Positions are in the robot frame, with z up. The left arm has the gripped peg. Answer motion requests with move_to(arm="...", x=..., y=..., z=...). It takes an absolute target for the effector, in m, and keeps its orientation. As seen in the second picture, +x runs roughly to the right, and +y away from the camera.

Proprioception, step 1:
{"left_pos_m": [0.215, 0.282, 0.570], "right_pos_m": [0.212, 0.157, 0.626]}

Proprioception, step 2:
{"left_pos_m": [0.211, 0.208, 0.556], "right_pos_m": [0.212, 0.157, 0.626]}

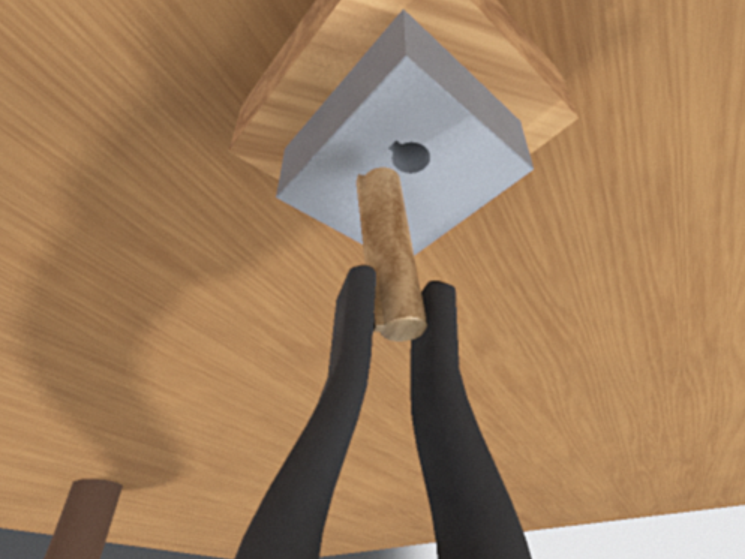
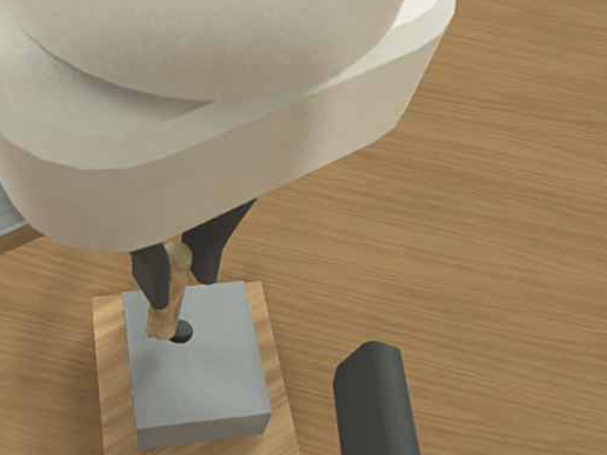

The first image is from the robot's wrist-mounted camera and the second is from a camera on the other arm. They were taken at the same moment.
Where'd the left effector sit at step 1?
[0.215, 0.282, 0.570]
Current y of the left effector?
0.208 m
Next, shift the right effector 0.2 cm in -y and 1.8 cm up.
move_to(arm="right", x=0.212, y=0.155, z=0.644)
